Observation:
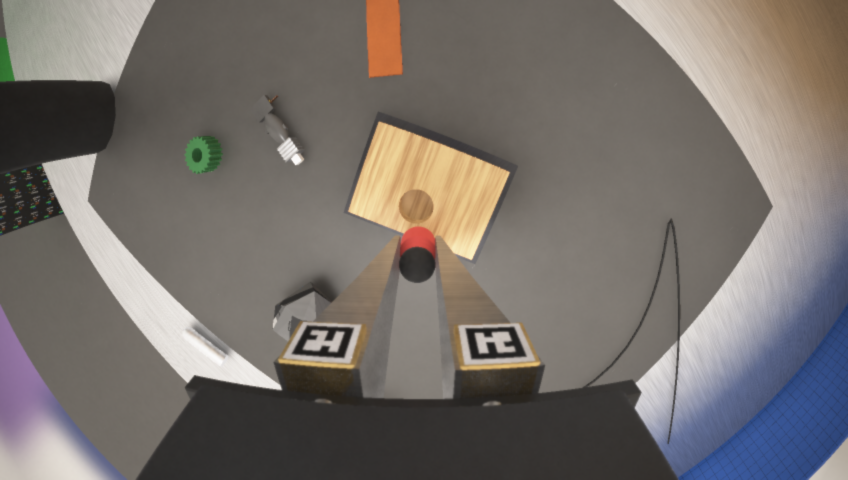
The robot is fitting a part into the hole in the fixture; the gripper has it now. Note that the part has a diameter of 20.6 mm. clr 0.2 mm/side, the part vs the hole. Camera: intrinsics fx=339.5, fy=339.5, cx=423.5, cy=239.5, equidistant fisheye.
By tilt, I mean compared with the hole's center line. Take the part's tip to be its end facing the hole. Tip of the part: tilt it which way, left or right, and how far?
5° to the right
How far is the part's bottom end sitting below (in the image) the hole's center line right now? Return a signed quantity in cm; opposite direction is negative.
2.13
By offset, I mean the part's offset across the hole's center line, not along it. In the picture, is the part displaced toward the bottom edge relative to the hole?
Yes
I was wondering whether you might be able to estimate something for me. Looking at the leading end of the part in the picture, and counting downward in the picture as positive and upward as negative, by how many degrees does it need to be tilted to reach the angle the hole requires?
+2°
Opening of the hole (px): (416, 206)
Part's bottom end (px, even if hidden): (418, 242)
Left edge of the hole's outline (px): (398, 206)
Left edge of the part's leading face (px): (402, 242)
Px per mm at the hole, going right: 1.7
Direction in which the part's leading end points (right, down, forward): [0.00, -0.31, 0.95]
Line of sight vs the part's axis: 19°
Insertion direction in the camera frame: [0.09, -0.28, 0.96]
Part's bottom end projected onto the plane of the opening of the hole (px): (418, 241)
